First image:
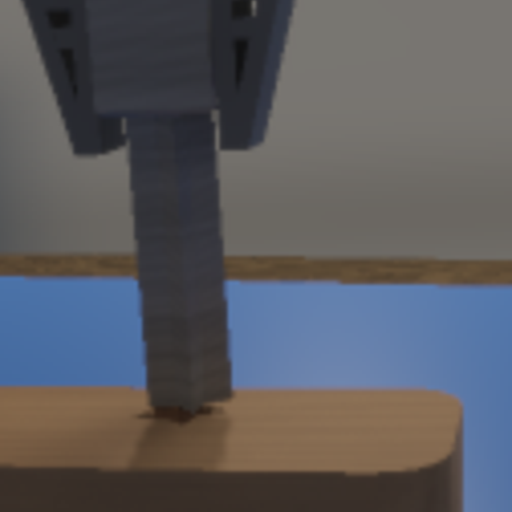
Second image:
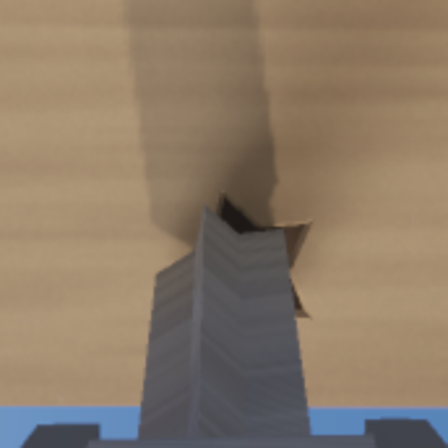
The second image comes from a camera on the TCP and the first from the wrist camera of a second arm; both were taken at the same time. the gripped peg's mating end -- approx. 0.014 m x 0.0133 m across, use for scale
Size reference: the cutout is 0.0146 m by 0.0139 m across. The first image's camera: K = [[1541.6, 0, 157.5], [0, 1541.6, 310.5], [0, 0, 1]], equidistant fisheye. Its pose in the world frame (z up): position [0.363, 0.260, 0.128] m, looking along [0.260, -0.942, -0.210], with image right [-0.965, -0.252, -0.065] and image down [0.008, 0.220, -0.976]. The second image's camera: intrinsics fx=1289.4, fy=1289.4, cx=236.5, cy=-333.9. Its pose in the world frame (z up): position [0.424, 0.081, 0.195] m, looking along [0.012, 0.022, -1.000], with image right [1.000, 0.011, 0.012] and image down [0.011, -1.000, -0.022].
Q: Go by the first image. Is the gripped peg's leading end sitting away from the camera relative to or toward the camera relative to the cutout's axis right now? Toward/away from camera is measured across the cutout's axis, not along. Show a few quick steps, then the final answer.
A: The first image: tip at [189, 400], cutout at [179, 410]
The second image: tip at [226, 270], cutout at [246, 269]
Let g be the gap along the axis, d the offset away from the first image's camera, and s the offset to the right in the first image
s ≈ 1.8 mm
In the first image it looks 1.5 mm out along the axis: 0.96 g + 0.27 d = 1.5
In the second image it looks 0.1 mm out along the axis: 0.4 g + 0.9 d + 0.18 s = 0.1
Solving: g = 1.9 mm, d = -1.1 mm
Final answer: Toward

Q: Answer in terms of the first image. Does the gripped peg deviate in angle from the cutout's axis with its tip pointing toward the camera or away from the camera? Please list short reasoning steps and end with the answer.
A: If it were straight, the gripped peg would be seen about 74° from end-on
It's seen about 73° from end-on
Its tail end leans 74 - 73 = 1° toward the camera, so its tip points away from the camera
Final answer: Away
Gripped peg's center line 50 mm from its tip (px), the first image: [167, 100]
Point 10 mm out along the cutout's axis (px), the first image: [175, 352]
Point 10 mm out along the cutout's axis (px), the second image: [248, 314]
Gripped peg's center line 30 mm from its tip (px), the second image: [229, 425]
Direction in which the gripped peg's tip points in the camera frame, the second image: [-0.02, 0.05, 1.00]
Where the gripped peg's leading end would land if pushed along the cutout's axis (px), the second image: [226, 262]
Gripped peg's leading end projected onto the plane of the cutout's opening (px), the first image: [190, 411]
